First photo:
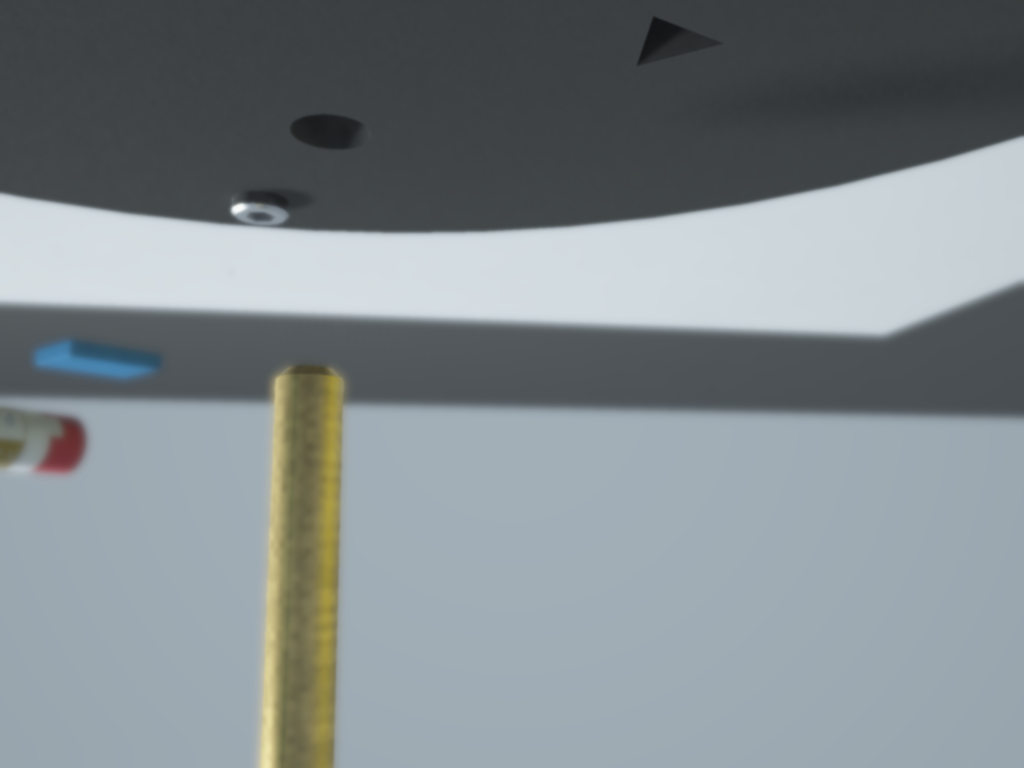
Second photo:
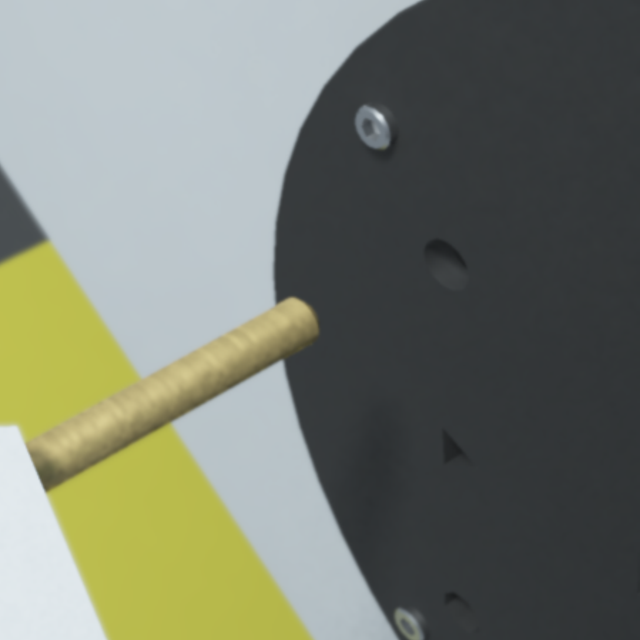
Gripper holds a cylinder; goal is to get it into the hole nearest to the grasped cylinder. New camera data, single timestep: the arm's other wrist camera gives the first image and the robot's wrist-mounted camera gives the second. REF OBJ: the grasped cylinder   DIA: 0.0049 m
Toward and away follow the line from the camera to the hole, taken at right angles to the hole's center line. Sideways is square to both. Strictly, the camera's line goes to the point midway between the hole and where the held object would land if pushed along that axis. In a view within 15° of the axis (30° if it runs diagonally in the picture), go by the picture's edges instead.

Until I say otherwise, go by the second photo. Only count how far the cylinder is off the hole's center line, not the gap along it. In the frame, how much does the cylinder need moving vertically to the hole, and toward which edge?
2.2 mm, toward the bottom edge
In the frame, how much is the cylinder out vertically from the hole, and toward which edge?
2.2 mm, toward the top edge
